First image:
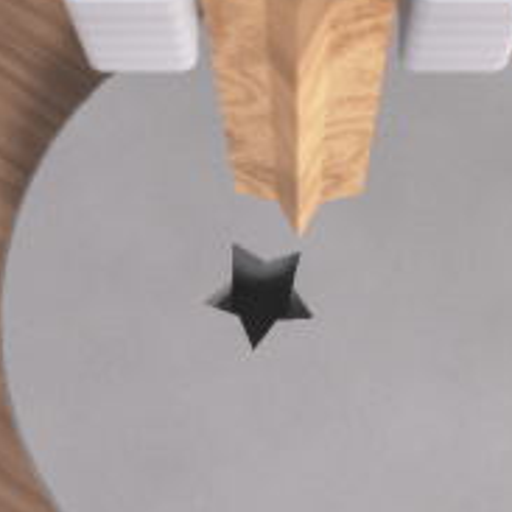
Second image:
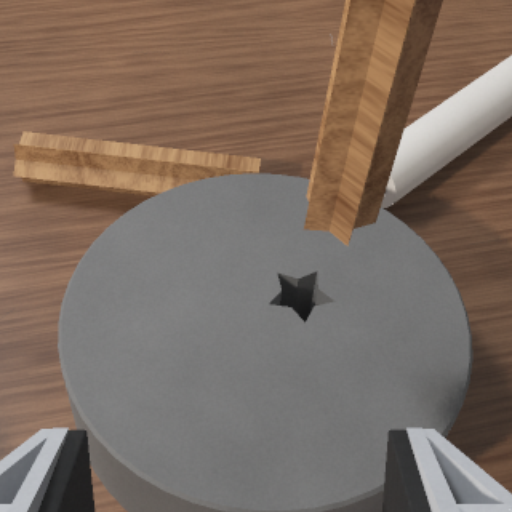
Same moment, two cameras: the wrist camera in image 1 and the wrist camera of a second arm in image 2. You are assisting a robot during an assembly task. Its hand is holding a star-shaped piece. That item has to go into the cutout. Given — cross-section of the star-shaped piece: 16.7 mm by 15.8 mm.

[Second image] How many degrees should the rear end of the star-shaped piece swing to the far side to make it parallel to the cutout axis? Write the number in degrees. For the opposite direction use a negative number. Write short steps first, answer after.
Lower end at [336, 217]
30 mm back along its center line: [363, 107]
If it were straight, that would be at [357, 110]
The difference has a component of 4.6 px to the far side
At about 3.43 px/mm, that's 4.6 / 3.43 = 1.3 mm
Its rear end leans asin(1.3 / 30) = 2° that way, so its lower end points to the near side
So: -2

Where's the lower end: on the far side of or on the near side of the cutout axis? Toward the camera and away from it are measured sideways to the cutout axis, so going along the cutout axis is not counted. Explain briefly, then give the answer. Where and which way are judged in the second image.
Lower end at [336, 217], cutout at [300, 294]
Gap along the axis ≈ 39.3 mm
Pushed straight in, it lands at [316, 320]
Its miss has a component of 23.0 px to the near side
Scale that way ≈ 3.05 px/mm
Offset = 23.0 / 3.05 = 7.5 mm
So: Near side

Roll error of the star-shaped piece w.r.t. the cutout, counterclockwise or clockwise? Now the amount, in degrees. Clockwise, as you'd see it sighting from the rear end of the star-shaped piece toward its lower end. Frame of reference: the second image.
7° counterclockwise

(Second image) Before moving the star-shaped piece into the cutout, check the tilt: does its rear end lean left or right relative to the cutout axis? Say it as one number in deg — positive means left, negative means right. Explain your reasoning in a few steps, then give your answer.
Lower end at [336, 217]
30 mm back along its center line: [363, 107]
If it were straight, that would be at [357, 110]
The difference has a component of 5.3 px right
At about 5.24 px/mm, that's 5.3 / 5.24 = 1.0 mm
Its rear end leans asin(1.0 / 30) = 2° that way, so its lower end points left
So: -2
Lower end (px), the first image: [298, 173]
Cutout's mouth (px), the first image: [260, 292]
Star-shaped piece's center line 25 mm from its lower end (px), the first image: [298, 110]
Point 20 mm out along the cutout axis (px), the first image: [264, 266]
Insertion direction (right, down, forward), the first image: [-0.06, 0.29, 0.96]
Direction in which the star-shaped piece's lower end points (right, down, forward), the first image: [0.00, 0.29, 0.96]
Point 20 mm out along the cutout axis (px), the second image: [308, 244]
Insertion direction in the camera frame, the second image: [-0.06, 0.58, 0.81]
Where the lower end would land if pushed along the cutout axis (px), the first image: [284, 241]

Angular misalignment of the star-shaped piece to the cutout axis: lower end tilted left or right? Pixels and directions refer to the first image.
Right
